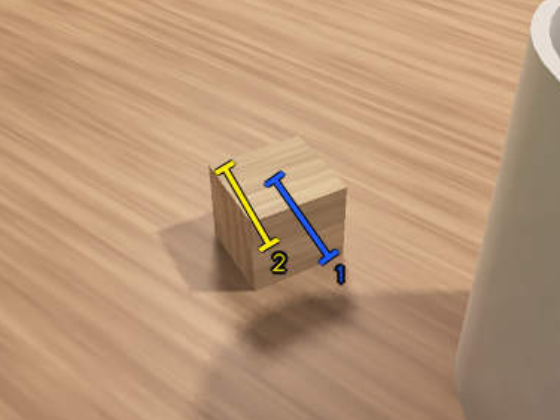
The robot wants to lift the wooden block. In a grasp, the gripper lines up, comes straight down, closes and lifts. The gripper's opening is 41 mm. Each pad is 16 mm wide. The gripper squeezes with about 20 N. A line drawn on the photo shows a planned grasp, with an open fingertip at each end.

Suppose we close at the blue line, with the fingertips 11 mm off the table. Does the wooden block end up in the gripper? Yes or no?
Yes
